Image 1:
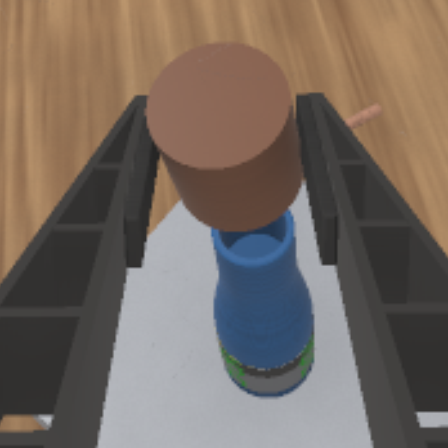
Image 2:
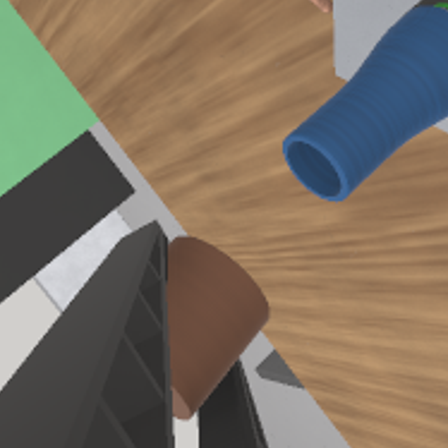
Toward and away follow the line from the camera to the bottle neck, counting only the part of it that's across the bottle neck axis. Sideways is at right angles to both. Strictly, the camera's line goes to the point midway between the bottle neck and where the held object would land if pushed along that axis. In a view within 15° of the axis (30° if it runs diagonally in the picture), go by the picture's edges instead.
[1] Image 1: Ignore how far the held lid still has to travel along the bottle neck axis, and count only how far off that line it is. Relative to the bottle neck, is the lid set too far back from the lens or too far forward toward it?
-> Too far forward toward the lens, 8.6 mm.
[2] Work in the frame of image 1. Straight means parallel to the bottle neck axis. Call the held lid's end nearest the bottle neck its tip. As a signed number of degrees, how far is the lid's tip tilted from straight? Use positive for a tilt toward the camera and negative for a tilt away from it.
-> -5°
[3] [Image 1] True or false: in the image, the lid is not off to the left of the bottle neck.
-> False
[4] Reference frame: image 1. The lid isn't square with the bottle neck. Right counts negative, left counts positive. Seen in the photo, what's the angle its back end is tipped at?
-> 5°
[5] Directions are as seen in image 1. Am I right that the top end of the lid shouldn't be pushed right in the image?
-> No
